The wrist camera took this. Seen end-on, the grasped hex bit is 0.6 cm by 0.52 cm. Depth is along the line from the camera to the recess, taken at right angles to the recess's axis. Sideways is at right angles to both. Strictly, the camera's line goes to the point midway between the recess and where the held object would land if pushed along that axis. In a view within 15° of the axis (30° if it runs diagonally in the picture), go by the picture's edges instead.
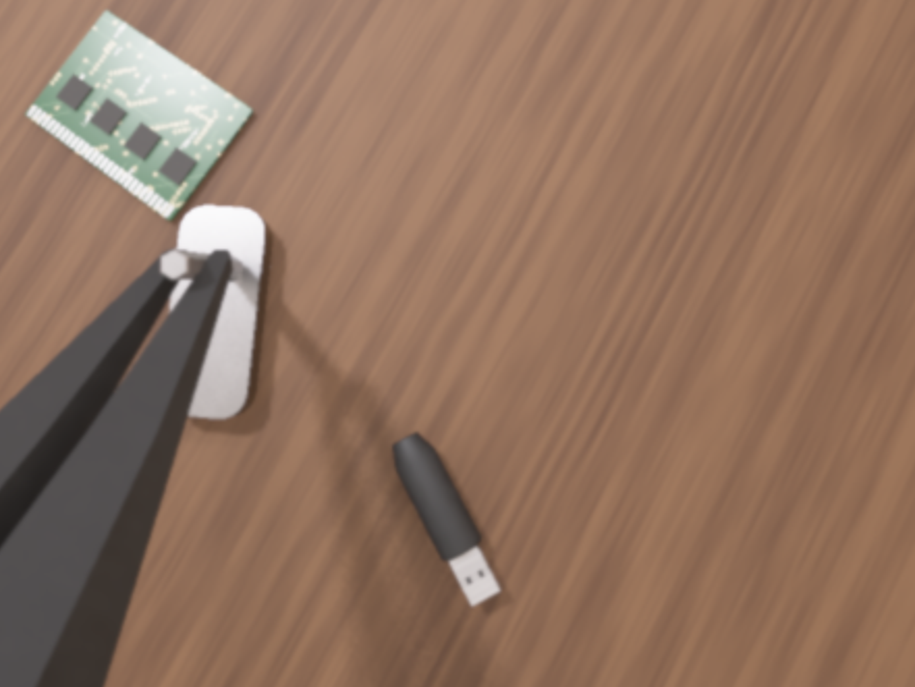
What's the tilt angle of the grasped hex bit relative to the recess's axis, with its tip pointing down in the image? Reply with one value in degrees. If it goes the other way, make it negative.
-4
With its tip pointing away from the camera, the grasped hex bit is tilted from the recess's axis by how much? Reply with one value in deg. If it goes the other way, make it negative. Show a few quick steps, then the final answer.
If it were straight, the grasped hex bit would be seen about 18° from end-on
It's seen about 10° from end-on
Its tail end leans 18 - 10 = 8° towards the camera, so its tip points away from the camera
Answer: 8
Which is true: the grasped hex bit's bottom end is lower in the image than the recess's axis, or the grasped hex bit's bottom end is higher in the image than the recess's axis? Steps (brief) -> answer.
Tip at (233, 266), recess at (232, 271)
Gap along the axis ≈ 2.6 mm
Pushed straight in, it lands at (236, 267)
Its miss has a component of 4.7 px up in the image
Scale that way ≈ 3.62 px/mm
Offset = 4.7 / 3.62 = 1.3 mm
Answer: higher
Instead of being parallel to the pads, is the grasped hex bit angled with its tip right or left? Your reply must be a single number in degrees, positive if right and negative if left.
-7
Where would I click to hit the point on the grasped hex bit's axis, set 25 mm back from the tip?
(215, 266)
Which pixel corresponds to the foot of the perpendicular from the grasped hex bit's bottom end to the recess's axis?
(229, 270)
